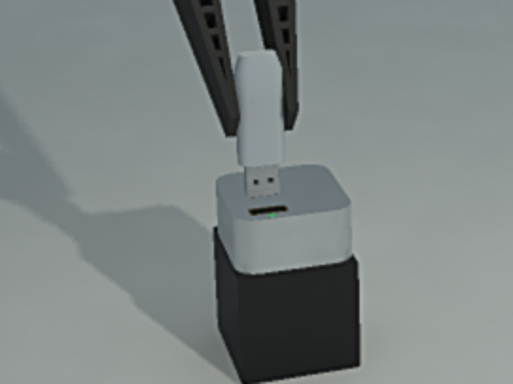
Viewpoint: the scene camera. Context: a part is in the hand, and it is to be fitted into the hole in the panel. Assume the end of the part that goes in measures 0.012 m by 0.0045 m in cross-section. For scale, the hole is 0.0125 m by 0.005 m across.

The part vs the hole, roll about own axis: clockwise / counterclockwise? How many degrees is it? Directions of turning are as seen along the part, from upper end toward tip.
1° counterclockwise

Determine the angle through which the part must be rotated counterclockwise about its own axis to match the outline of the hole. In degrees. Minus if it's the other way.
-1

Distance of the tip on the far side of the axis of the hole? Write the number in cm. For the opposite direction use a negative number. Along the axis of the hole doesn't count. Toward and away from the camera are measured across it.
-0.08

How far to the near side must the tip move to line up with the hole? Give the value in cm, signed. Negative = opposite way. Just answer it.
-0.08

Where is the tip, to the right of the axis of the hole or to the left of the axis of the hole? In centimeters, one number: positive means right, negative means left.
-0.17

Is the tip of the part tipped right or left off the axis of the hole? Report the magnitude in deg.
0°

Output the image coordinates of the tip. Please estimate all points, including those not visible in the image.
[262, 194]

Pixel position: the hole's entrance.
[268, 210]

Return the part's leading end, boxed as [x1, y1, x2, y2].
[244, 190, 280, 198]

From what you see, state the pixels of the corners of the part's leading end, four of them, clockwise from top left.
[244, 194], [278, 190], [280, 194], [247, 198]

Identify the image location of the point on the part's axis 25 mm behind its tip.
[260, 127]

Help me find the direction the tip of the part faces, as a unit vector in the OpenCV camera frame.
[-0.01, 0.96, 0.26]

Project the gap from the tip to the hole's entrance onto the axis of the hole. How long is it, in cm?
0.66 cm

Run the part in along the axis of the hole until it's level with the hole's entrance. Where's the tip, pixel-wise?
[263, 211]

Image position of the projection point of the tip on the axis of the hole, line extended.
[267, 193]
